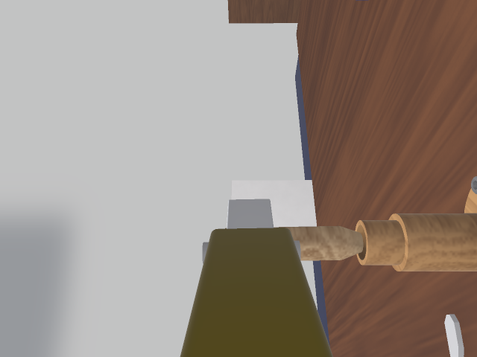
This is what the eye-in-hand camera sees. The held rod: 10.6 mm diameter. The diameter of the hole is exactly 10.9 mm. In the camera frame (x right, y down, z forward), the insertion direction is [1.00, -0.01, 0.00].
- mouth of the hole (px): [361, 242]
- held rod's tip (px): [360, 242]
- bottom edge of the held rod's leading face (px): [361, 252]
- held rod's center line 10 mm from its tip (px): [328, 243]
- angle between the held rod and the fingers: 90°
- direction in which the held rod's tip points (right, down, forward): [1.00, -0.02, -0.01]
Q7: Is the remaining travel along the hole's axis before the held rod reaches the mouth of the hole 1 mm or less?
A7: yes
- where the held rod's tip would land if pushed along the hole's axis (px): [361, 242]
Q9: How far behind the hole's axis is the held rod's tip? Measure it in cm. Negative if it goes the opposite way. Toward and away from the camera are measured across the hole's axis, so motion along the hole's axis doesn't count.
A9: 0.00
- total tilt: 1°
